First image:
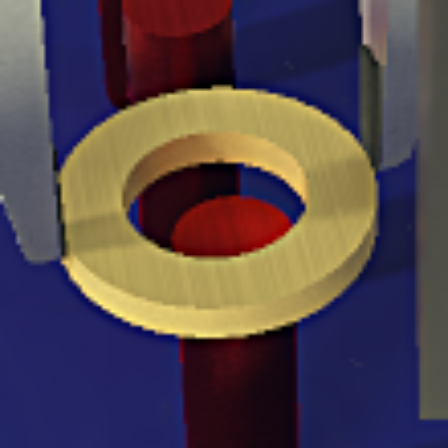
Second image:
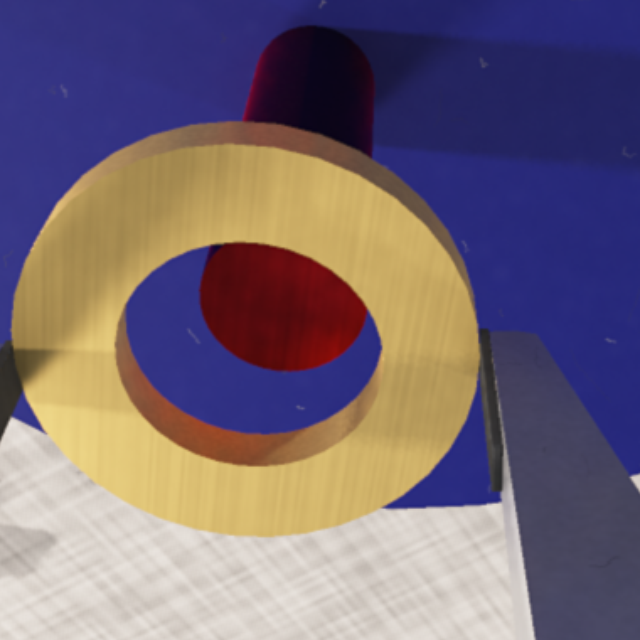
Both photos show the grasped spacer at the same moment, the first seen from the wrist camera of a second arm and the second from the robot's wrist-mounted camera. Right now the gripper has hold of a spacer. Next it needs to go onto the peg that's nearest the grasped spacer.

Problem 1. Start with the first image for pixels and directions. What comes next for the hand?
It's lined up and straight, so slide it straight on.
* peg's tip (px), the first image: (233, 238)
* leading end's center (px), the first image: (216, 223)
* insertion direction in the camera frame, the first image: [0.03, 0.74, 0.68]
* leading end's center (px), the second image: (256, 330)
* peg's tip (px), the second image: (284, 301)
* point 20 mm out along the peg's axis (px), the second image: (265, 432)
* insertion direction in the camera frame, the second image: [-0.08, -0.56, 0.82]
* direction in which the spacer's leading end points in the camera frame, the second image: [-0.08, -0.56, 0.83]
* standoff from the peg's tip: 4 mm
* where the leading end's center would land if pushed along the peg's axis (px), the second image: (260, 308)
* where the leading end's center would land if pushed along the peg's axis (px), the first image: (218, 246)
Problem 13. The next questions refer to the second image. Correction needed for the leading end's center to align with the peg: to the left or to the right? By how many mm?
right, 2 mm
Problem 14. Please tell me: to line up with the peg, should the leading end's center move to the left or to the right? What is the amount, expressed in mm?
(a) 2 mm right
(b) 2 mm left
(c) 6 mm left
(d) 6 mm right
a
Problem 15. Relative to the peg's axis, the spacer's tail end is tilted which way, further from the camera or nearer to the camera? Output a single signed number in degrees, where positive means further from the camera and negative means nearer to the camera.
0
